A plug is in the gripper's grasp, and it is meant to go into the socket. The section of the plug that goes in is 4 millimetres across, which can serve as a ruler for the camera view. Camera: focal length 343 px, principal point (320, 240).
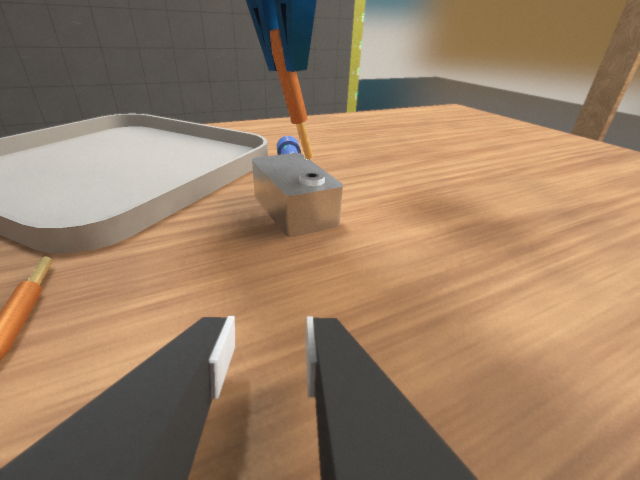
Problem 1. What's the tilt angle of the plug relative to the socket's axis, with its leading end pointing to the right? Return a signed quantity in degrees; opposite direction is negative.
14
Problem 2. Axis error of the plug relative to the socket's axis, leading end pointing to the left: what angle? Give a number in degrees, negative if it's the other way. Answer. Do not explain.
-14
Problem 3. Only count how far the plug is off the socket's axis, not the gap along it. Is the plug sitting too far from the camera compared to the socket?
No
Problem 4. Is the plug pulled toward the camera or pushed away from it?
pulled
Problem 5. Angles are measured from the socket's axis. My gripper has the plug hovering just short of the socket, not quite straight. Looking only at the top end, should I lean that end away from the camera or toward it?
Away from the camera.
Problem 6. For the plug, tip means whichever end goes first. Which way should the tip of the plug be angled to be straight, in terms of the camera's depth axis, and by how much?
Toward the camera, 8°
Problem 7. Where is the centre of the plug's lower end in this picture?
(309, 158)
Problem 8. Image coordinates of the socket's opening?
(312, 175)
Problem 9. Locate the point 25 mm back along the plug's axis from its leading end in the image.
(295, 104)
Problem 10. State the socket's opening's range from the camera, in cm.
16.7 cm
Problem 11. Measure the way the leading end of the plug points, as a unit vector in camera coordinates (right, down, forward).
[0.21, 0.74, 0.64]
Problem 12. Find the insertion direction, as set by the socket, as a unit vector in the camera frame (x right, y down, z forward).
[-0.04, 0.84, 0.54]
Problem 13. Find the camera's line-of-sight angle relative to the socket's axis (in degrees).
68°
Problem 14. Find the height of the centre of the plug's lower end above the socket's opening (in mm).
9.4 mm
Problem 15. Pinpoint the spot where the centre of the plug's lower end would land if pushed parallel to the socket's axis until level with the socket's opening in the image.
(308, 177)
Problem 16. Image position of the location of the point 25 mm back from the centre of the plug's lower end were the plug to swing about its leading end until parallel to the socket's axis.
(310, 100)
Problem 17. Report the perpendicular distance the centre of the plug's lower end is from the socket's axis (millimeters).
3.1 mm
